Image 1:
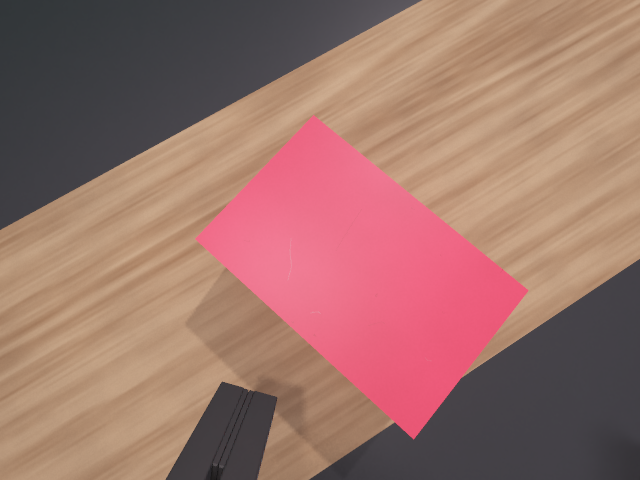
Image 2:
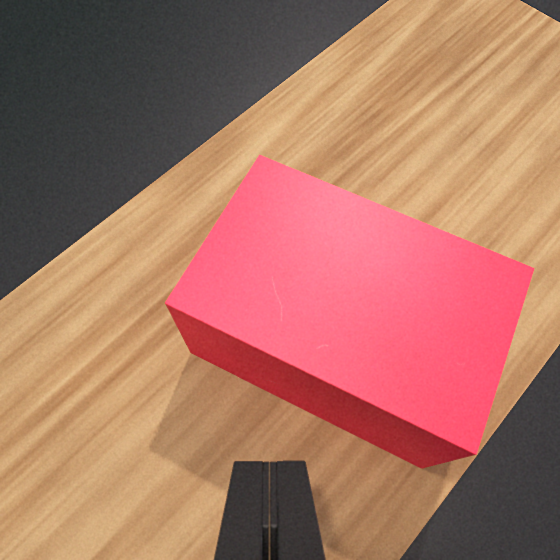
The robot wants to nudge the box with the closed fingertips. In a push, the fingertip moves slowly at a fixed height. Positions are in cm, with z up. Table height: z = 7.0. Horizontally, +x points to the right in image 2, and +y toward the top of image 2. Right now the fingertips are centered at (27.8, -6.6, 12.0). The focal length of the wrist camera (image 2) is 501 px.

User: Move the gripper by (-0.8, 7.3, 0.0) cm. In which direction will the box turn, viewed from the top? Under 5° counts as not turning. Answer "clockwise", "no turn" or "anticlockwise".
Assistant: clockwise

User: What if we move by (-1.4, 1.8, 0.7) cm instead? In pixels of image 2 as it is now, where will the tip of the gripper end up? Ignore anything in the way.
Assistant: (227, 419)

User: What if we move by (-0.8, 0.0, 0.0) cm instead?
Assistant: (244, 480)

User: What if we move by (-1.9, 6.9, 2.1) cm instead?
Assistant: (215, 262)
